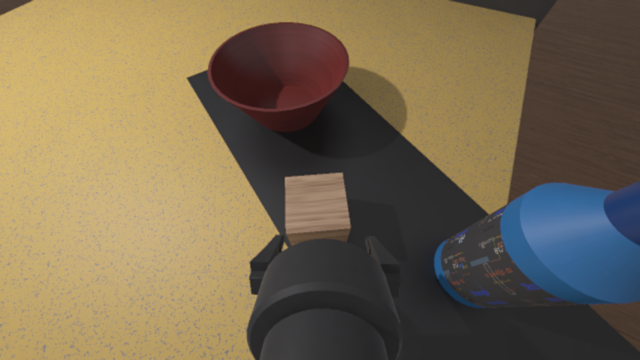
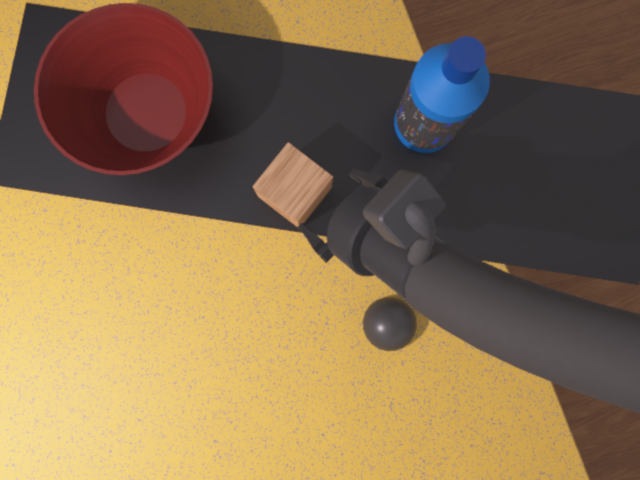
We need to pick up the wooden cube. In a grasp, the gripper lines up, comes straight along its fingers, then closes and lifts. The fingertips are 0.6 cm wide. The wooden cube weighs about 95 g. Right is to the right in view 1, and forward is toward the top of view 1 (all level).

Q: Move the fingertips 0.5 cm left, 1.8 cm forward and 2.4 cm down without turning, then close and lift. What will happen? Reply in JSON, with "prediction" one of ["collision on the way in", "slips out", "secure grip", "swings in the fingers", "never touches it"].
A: {"prediction": "secure grip"}
